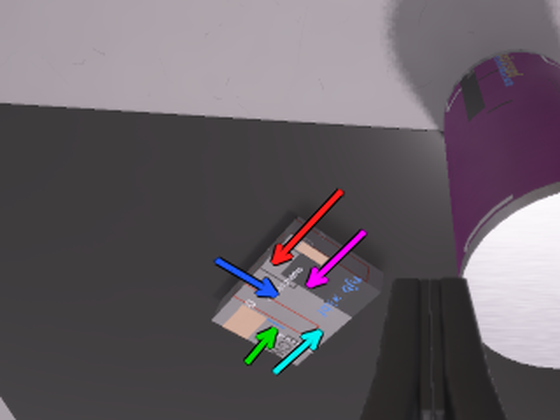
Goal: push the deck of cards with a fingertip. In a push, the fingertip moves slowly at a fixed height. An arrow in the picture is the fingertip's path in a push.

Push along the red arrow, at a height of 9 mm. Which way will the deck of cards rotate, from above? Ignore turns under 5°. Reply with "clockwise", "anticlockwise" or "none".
anticlockwise
